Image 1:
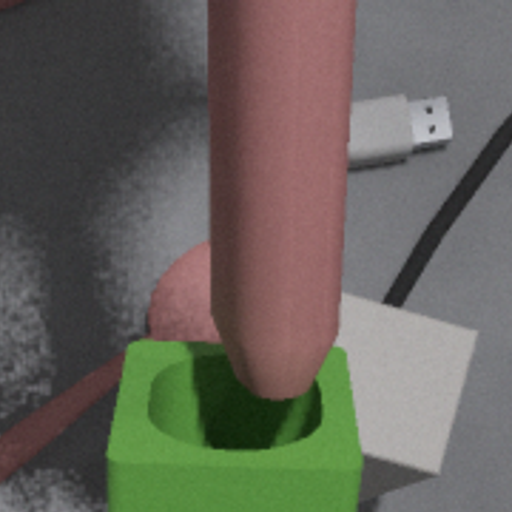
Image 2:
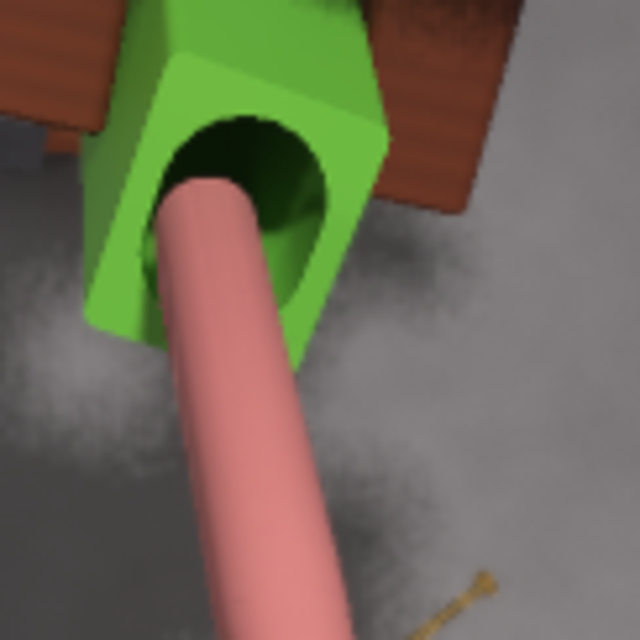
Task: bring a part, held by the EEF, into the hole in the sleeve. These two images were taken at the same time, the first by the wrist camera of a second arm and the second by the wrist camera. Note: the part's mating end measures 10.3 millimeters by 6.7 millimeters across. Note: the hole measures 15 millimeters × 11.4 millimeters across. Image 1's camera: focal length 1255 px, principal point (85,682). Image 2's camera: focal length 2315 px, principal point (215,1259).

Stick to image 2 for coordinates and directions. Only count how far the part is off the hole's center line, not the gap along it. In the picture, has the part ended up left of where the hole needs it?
Yes
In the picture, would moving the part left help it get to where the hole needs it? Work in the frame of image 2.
No
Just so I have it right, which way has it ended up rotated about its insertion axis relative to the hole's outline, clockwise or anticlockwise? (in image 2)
Anticlockwise
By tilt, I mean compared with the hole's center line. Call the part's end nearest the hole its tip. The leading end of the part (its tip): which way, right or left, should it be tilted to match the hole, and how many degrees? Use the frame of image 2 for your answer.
Right, 3°
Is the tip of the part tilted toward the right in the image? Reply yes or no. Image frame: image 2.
no
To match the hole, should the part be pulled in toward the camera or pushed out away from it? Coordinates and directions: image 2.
Pushed out
